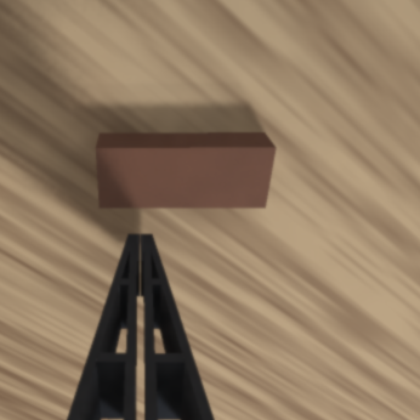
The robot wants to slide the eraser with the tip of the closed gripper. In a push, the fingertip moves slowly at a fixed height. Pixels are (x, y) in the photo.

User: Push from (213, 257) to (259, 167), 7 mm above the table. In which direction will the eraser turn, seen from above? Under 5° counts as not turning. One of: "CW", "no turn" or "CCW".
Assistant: CCW

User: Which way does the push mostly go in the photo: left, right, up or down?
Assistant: up
